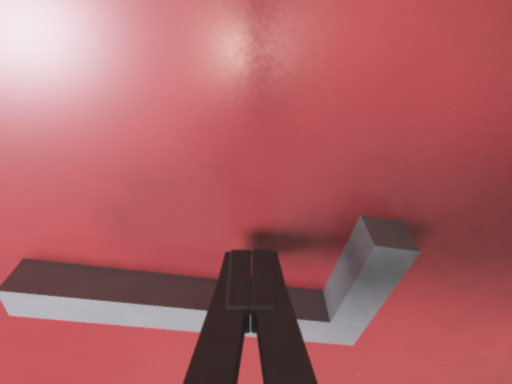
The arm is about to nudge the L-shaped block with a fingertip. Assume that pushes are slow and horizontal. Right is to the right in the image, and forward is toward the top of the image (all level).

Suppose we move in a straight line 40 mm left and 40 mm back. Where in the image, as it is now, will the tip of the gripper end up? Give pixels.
(169, 319)

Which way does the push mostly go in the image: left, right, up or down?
left

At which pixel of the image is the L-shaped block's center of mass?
(233, 297)

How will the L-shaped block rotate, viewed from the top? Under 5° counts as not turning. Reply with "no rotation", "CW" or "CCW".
CCW

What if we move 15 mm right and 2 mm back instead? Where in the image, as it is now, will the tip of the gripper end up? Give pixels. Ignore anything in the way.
(288, 266)
